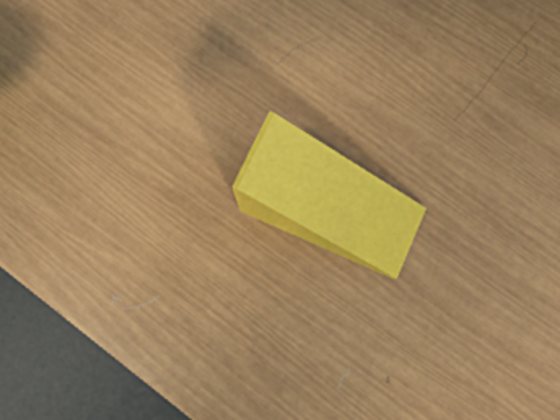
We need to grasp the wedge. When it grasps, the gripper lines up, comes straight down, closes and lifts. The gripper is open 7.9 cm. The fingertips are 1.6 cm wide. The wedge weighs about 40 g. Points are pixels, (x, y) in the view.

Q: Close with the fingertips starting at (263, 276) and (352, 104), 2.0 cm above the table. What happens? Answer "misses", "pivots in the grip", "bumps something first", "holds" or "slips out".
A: holds
